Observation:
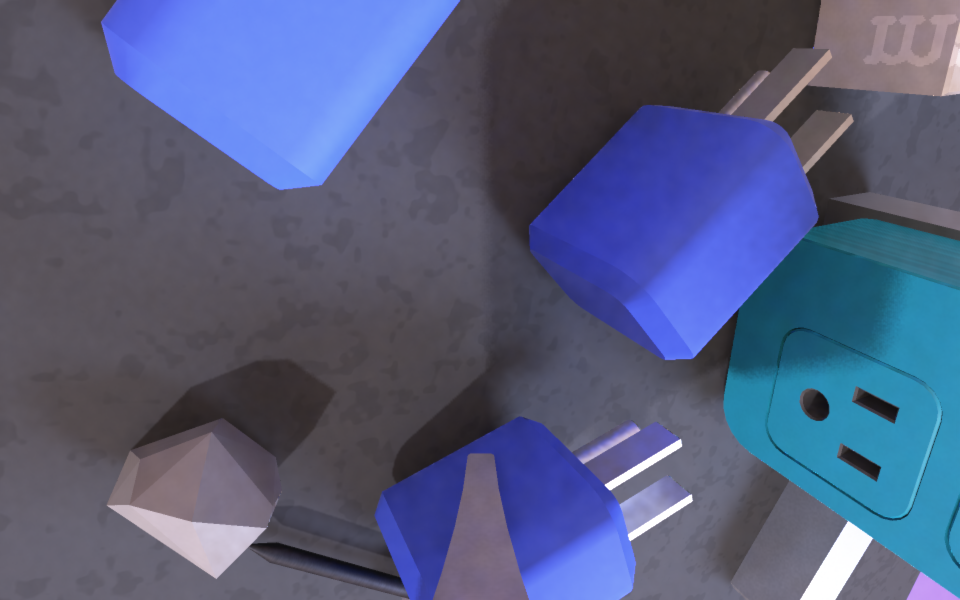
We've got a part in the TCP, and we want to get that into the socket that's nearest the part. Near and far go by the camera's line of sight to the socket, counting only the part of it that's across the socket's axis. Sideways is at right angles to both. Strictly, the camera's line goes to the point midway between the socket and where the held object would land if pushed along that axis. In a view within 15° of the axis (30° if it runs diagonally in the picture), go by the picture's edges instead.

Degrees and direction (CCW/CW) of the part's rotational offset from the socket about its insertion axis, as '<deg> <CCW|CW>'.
4 CCW

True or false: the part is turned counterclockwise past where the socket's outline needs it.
True

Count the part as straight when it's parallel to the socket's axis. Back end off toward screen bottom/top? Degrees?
Toward screen bottom, 11°

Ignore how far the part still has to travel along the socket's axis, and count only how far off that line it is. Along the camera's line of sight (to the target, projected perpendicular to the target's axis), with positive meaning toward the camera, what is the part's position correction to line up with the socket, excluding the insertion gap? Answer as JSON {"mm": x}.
{"mm": 7}

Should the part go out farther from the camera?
No

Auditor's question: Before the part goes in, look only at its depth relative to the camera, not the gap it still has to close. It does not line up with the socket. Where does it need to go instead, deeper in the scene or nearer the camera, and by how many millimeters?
Nearer the camera, 7 mm

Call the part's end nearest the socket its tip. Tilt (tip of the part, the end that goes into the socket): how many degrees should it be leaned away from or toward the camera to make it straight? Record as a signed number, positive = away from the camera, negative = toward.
13°

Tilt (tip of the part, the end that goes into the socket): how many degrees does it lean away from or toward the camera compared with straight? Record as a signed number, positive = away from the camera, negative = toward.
-13°

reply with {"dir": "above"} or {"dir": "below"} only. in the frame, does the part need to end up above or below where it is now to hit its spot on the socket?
{"dir": "below"}

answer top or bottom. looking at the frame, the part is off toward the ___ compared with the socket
top

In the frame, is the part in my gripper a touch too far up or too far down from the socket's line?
up
